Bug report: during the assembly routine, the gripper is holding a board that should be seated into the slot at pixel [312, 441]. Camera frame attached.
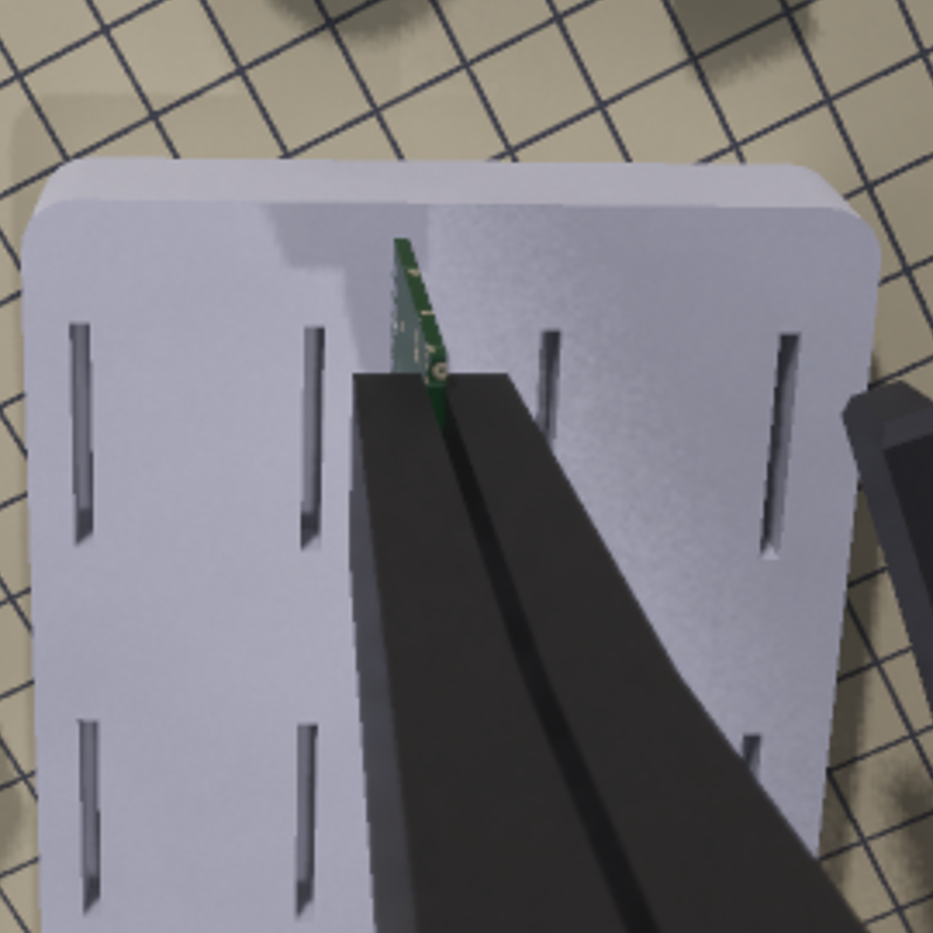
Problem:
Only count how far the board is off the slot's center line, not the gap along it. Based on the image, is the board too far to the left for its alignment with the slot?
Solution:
No
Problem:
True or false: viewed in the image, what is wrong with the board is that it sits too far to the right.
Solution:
True
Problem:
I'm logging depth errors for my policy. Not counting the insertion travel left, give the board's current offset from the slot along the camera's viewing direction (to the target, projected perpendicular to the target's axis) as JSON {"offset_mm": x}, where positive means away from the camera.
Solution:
{"offset_mm": -12}
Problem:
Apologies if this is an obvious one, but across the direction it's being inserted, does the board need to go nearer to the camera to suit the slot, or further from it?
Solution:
further
